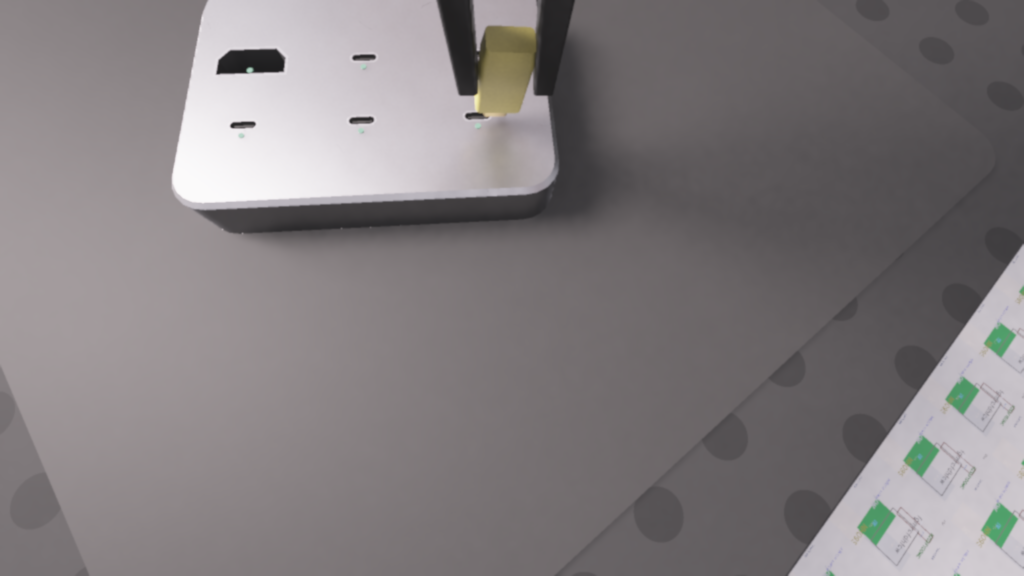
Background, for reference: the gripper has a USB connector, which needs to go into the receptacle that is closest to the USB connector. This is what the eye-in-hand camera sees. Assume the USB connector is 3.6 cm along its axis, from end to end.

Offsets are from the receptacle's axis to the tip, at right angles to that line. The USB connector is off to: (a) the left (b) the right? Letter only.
b
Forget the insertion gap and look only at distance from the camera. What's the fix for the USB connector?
Move it away from the camera.
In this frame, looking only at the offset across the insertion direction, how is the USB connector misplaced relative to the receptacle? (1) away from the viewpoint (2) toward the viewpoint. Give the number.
2
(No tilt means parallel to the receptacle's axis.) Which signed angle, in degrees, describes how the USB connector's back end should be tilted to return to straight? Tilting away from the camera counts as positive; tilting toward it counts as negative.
+10°
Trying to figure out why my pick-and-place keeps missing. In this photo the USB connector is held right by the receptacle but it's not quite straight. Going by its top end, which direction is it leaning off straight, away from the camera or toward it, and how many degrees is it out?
Toward the camera, 10°
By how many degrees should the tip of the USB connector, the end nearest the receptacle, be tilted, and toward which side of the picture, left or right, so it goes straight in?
6° to the right
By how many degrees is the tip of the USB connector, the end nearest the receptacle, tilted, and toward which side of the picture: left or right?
6° to the left
